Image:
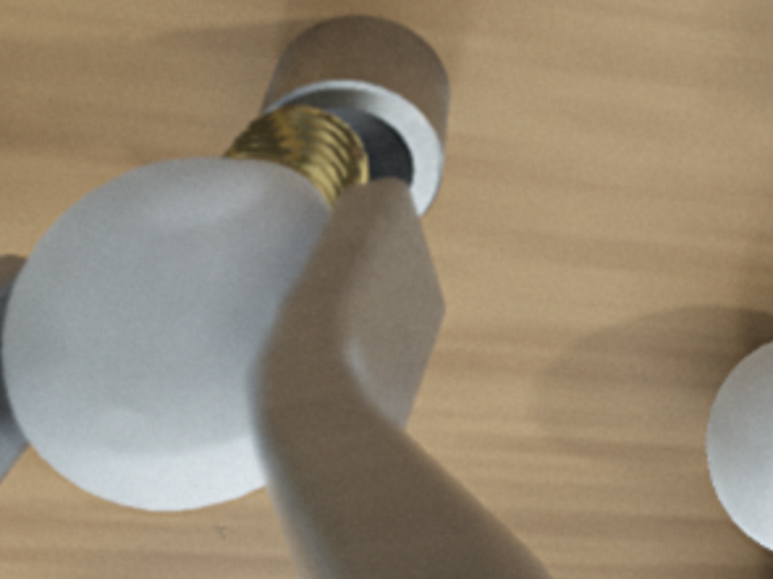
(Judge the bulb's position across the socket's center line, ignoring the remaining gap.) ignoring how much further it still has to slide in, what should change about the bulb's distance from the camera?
make it farther

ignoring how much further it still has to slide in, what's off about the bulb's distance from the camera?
it's too close

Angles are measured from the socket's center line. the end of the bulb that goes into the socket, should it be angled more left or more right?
left

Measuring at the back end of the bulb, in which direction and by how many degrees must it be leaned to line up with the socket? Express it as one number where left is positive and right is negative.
-9°

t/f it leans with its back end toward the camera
true

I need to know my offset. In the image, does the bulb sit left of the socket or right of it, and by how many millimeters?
Left of it, 3.5 mm
